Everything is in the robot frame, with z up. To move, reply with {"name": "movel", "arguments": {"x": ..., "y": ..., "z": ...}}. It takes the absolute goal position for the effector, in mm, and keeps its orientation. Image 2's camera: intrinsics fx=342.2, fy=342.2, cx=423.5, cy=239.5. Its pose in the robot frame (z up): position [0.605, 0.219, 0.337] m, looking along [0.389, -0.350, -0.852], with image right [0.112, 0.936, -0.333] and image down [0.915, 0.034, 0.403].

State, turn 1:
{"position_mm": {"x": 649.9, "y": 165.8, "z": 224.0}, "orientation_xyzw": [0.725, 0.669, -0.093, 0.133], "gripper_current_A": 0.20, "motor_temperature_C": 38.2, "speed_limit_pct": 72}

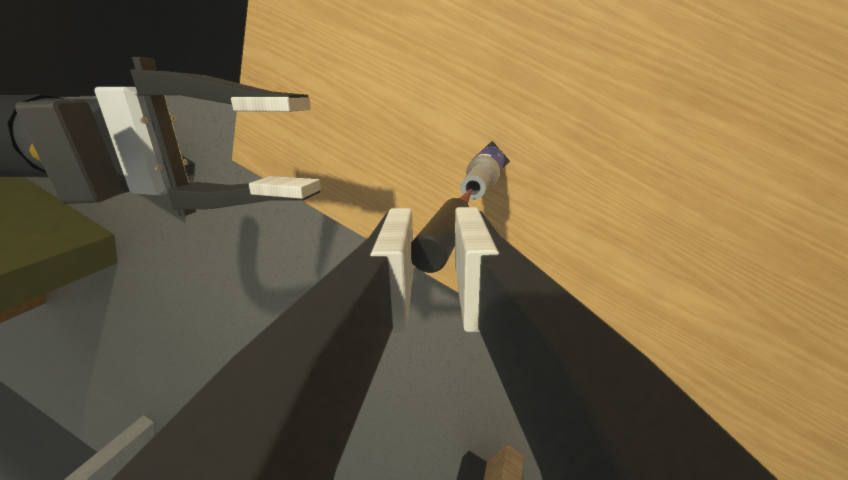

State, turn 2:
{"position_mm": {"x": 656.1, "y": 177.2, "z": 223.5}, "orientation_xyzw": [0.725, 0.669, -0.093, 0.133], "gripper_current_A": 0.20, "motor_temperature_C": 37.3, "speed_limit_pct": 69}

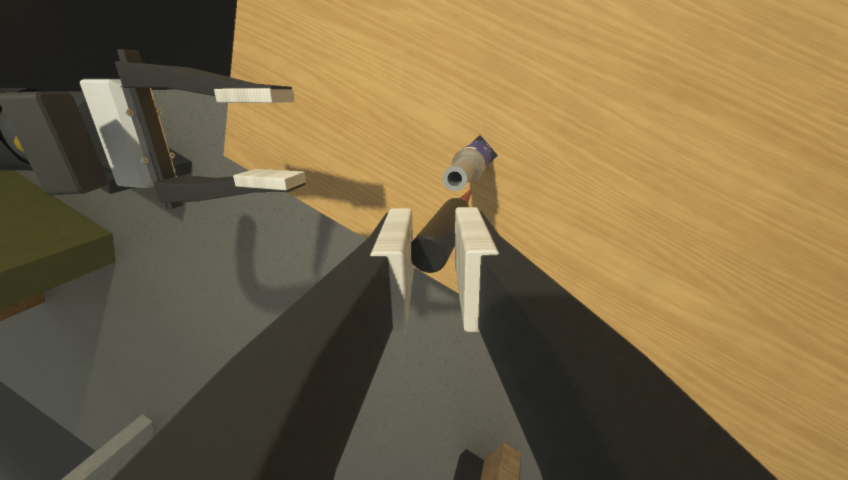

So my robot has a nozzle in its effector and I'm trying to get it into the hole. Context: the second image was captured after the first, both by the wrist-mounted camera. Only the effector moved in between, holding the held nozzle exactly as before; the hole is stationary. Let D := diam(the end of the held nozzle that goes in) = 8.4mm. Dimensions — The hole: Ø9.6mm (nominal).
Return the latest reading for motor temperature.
37.3 C
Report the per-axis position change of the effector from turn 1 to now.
{"x": 6.2, "y": 11.4, "z": -0.5}
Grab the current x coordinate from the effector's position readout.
656.1 mm
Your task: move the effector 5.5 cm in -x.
{"name": "movel", "arguments": {"x": 601.1, "y": 177.2, "z": 223.5}}
